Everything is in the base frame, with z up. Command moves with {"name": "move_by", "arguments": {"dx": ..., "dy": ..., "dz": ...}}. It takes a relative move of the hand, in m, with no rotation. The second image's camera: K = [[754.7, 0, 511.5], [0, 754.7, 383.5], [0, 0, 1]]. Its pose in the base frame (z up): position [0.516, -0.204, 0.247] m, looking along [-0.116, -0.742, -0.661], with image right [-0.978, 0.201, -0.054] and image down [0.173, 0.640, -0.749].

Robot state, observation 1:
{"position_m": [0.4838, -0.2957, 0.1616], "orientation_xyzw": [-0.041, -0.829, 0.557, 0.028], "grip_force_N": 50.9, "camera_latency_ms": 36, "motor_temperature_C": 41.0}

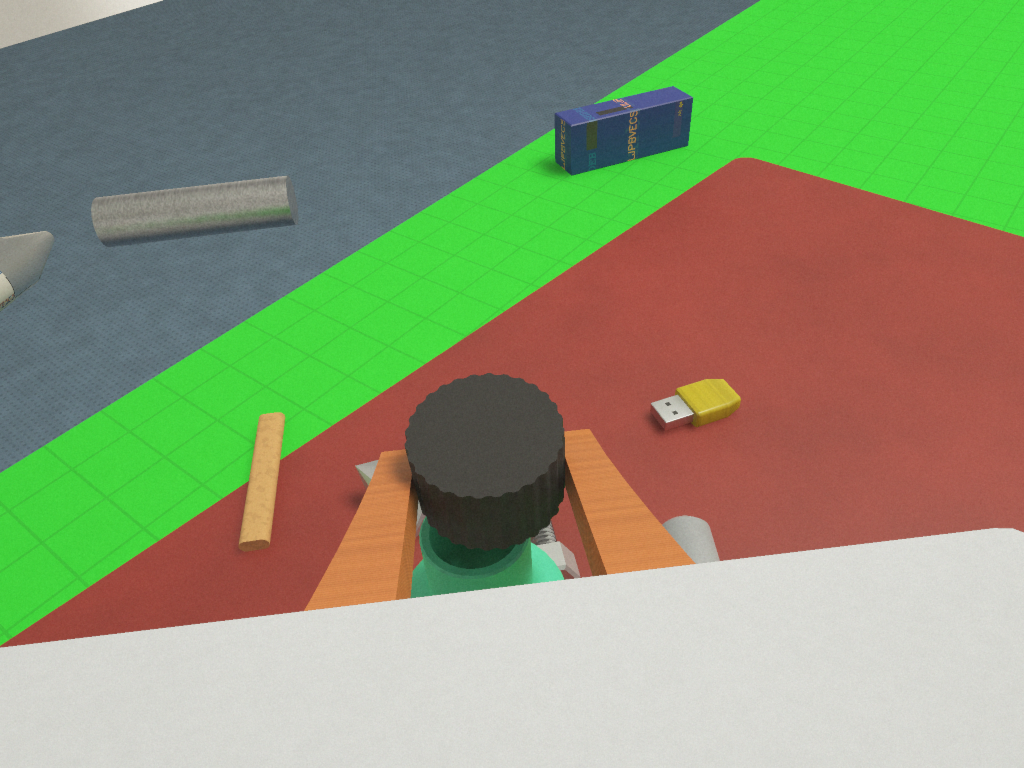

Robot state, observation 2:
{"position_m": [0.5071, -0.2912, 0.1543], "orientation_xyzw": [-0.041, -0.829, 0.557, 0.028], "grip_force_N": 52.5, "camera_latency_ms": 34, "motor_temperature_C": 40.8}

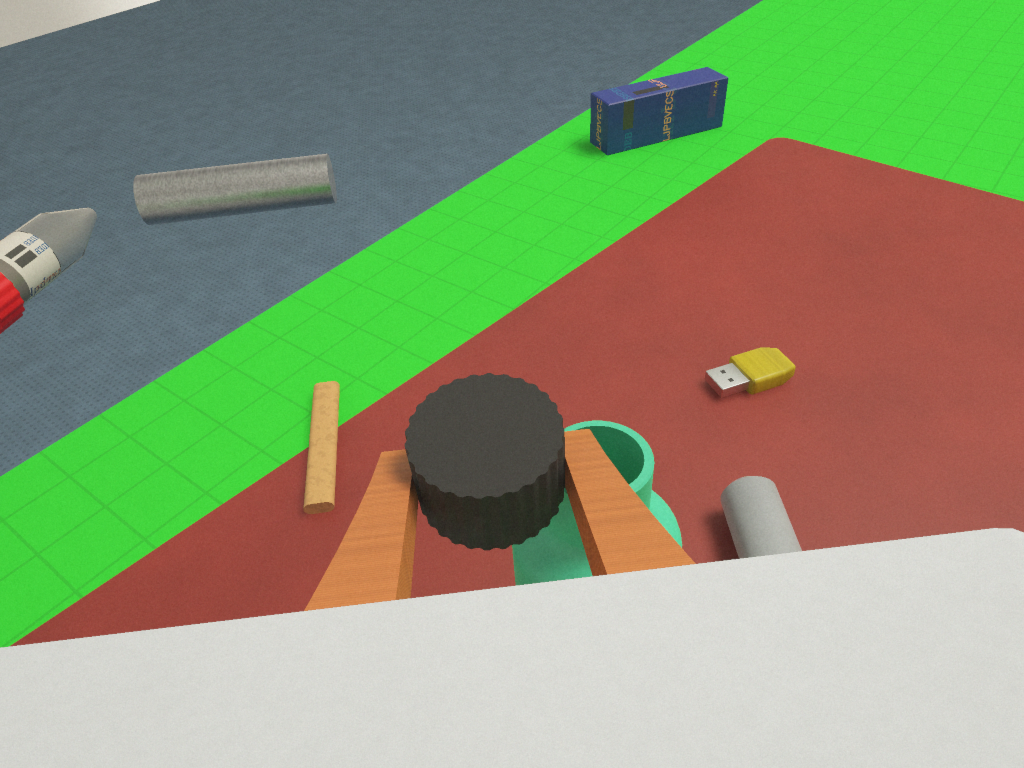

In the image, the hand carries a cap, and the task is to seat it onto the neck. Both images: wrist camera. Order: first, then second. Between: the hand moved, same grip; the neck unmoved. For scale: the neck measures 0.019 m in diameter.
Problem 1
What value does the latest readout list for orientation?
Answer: [-0.041, -0.829, 0.557, 0.028]
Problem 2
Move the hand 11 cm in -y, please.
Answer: {"name": "move_by", "arguments": {"dx": 0.0000, "dy": -0.1100, "dz": 0.0000}}
